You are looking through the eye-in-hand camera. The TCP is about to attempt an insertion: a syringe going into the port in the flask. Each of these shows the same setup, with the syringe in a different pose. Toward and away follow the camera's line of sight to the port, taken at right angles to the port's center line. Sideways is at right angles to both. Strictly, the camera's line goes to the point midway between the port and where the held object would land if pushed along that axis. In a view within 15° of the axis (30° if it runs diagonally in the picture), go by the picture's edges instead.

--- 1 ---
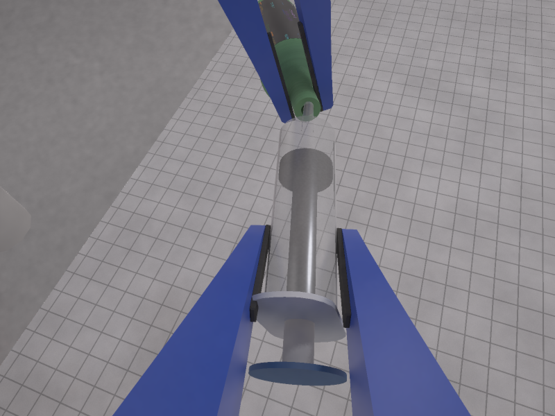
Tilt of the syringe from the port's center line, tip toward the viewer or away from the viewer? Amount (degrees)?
Toward, 7.7°
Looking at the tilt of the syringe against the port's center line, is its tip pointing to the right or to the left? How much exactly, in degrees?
Right, 16.5°
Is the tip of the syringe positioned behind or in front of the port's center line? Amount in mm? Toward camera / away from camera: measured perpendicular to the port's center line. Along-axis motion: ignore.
In front, 2.9 mm
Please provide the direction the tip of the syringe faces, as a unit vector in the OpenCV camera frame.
[0.07, -0.84, 0.54]

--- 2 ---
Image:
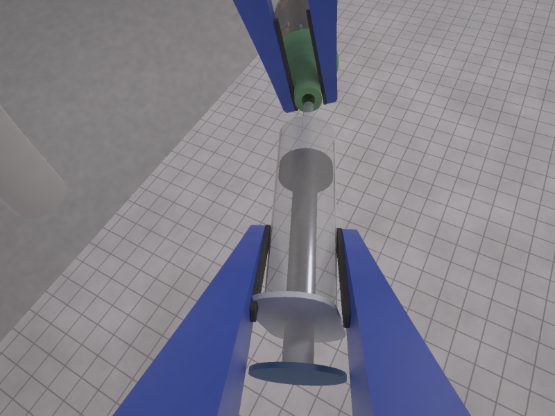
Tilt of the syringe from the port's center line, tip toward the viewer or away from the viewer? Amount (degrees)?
Toward, 13.1°
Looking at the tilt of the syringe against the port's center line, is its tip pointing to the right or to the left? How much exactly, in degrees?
Right, 5.5°
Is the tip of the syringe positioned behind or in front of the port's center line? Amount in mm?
Behind, 1.4 mm
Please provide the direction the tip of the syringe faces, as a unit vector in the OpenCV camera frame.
[0.07, -0.84, 0.54]

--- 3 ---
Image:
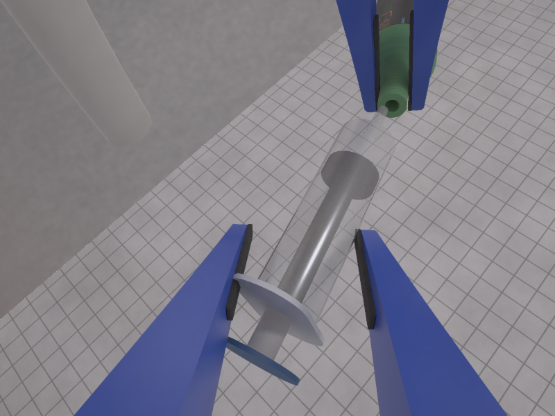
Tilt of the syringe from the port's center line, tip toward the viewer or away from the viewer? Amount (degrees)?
Toward, 8.8°
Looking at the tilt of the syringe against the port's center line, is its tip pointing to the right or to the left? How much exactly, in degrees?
Right, 12.8°
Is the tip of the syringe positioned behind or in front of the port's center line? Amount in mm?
In front, 0.4 mm
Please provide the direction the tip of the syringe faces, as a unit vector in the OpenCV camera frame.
[0.46, -0.78, 0.42]

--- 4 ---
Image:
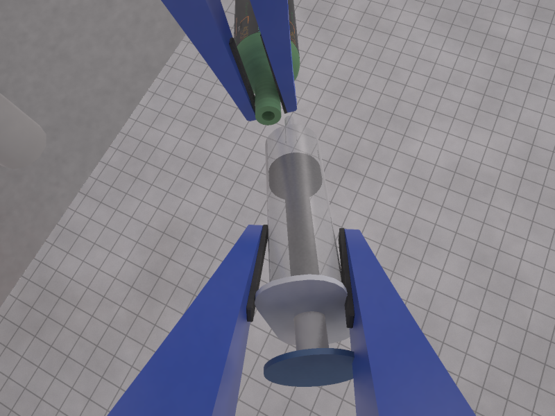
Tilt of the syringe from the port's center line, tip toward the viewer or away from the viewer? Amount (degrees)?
Away, 8.1°
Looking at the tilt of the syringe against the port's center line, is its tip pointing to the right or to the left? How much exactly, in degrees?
Left, 0.7°
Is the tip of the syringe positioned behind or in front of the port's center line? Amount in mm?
In front, 0.1 mm
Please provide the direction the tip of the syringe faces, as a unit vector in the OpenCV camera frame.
[-0.04, -0.77, 0.64]

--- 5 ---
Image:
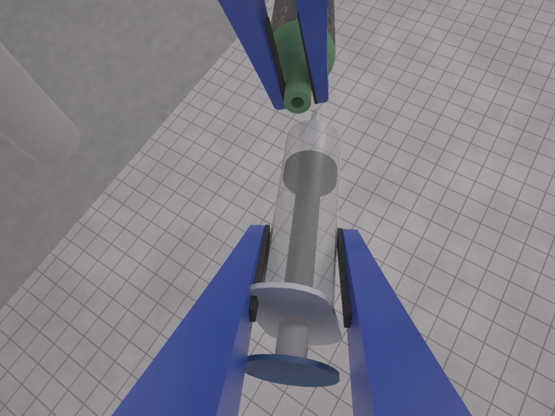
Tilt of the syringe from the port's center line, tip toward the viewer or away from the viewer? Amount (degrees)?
Toward, 0.7°
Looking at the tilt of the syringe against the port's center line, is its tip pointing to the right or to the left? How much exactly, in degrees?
Right, 3.2°
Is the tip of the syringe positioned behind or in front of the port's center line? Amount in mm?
Behind, 4.4 mm
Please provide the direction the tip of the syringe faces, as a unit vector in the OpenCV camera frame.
[0.13, -0.80, 0.58]

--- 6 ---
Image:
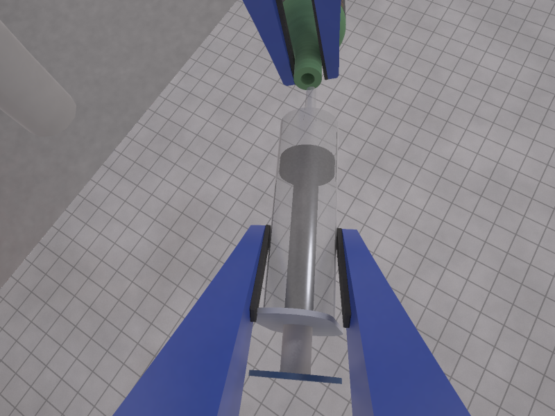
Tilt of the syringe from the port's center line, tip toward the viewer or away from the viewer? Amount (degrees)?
Toward, 7.5°
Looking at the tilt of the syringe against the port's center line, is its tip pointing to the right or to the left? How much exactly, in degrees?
Right, 1.1°
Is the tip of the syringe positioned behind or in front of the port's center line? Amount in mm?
In front, 0.1 mm
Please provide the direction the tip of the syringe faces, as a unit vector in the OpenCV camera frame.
[0.08, -0.91, 0.41]

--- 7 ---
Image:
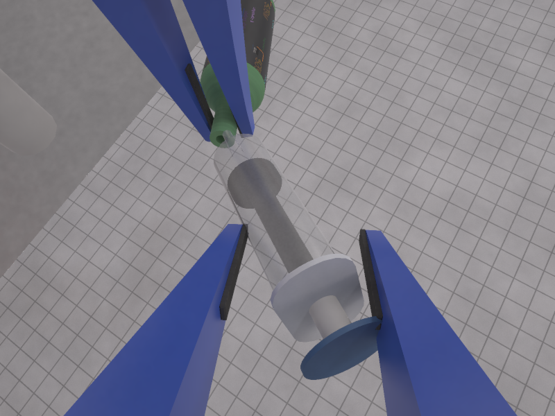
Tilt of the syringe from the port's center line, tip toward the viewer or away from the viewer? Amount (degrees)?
Away, 18.8°
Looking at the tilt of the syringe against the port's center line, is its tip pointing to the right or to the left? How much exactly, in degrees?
Left, 22.8°
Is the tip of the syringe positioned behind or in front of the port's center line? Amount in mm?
In front, 7.2 mm
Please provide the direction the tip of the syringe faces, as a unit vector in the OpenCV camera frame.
[-0.38, -0.66, 0.65]

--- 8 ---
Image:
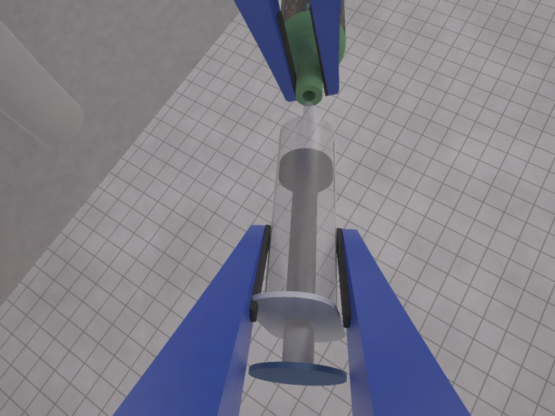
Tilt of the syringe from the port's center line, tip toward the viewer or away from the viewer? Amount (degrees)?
0.0°
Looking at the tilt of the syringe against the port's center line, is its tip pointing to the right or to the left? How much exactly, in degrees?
0.0°
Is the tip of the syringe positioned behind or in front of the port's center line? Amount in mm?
0.0 mm
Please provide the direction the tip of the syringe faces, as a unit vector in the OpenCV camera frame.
[0.07, -0.84, 0.54]
